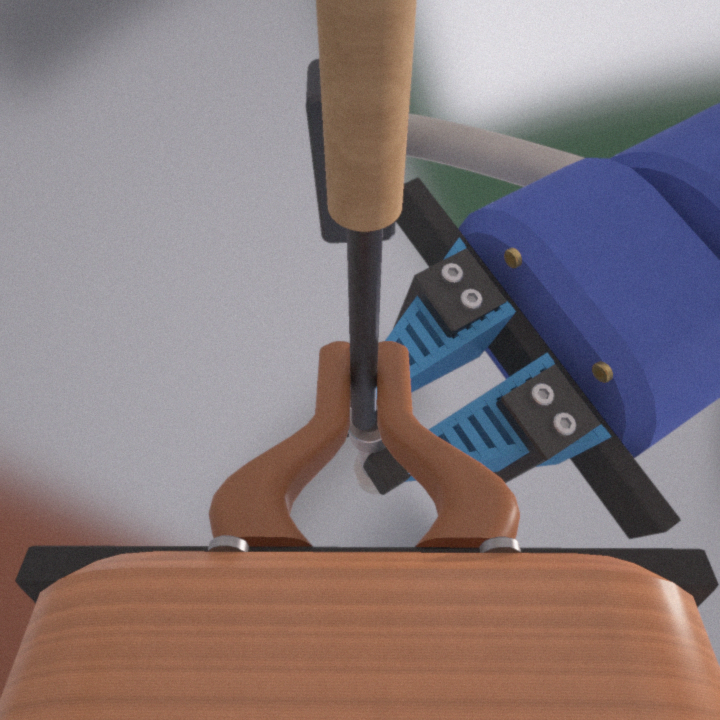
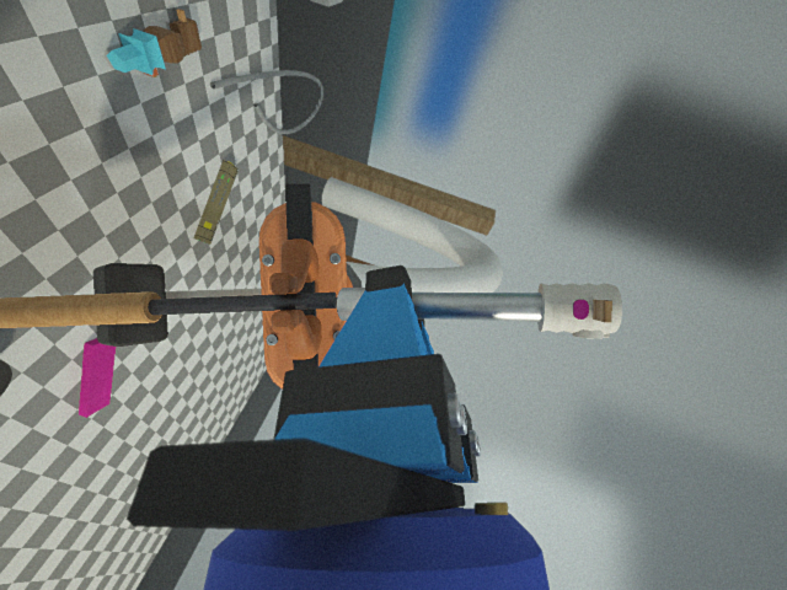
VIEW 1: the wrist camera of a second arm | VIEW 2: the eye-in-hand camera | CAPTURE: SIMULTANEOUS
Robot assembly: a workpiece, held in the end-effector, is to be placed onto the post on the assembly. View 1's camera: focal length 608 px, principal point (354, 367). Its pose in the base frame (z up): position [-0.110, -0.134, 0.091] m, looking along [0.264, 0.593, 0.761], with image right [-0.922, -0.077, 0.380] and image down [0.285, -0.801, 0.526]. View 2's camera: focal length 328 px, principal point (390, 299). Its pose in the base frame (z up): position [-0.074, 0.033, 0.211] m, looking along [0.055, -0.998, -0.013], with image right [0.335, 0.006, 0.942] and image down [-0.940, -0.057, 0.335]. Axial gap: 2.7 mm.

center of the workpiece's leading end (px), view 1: (369, 419)
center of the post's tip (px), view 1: (363, 419)
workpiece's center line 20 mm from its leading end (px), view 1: (371, 440)
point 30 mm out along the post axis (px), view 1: (363, 477)
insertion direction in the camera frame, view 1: [-0.01, -0.56, -0.83]
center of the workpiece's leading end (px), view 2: (343, 304)
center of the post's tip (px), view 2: (335, 300)
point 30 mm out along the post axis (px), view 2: (433, 296)
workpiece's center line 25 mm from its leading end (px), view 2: (425, 305)
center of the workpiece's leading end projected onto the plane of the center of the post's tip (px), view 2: (334, 304)
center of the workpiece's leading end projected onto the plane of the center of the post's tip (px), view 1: (369, 413)

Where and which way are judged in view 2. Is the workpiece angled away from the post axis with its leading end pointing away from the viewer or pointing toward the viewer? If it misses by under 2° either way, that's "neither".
away

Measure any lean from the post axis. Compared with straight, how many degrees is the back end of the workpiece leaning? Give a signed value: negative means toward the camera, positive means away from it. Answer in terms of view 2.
-14°

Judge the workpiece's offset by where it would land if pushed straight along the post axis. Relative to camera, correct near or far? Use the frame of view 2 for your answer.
Far

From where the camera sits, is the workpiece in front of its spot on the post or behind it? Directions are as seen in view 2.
in front

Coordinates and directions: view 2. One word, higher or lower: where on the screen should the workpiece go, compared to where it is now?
higher
